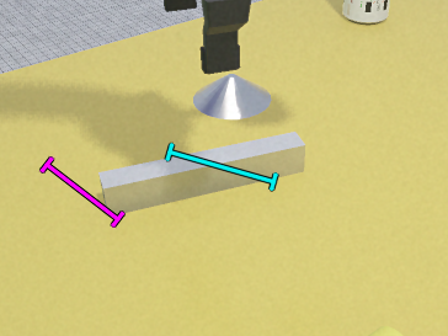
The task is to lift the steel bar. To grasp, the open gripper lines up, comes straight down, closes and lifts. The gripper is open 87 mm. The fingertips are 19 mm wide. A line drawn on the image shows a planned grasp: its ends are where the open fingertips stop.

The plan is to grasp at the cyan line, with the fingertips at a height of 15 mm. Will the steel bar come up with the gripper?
Yes.
